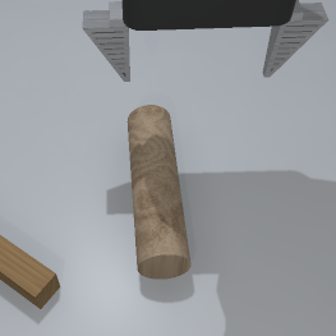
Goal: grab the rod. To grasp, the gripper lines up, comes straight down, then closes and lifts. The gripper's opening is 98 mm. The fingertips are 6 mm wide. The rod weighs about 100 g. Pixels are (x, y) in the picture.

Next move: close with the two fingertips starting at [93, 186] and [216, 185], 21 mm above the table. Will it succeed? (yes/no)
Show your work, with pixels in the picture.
Way in: clear.
The fingers overlap it by 18 mm from their tips.
Width at the pads: 38 mm
Once gripped, the pads press on it about 5° from head-on.
Weight: about 100 g
Center of mass: [155, 186], 1 mm horizontally from the middle of where it's gripped
The pads can hold that.
Answer: yes
